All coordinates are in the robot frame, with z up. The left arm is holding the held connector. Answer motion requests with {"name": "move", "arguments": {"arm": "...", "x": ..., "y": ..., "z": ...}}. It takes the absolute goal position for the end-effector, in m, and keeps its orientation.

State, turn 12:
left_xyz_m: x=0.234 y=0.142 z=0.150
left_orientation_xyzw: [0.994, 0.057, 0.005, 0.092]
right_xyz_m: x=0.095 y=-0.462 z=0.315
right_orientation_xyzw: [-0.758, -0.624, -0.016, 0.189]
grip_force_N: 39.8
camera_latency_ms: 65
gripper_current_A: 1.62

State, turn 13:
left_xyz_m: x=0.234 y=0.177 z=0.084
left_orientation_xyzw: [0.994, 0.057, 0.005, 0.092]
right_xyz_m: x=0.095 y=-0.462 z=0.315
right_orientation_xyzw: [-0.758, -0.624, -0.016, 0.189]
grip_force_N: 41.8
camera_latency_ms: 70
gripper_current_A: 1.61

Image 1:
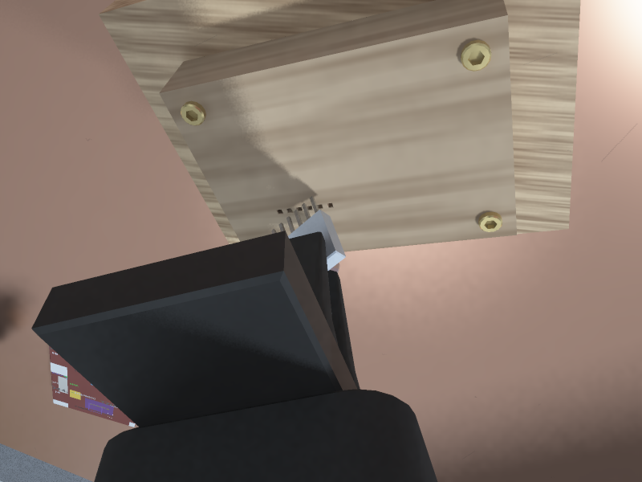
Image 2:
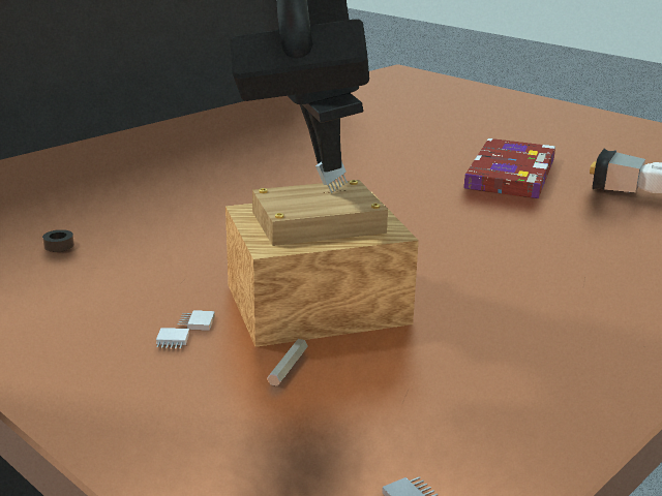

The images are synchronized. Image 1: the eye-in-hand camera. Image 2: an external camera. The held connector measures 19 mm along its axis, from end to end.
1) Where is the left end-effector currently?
x=0.234 y=0.177 z=0.084

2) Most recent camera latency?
70 ms

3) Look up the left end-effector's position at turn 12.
x=0.234 y=0.142 z=0.150
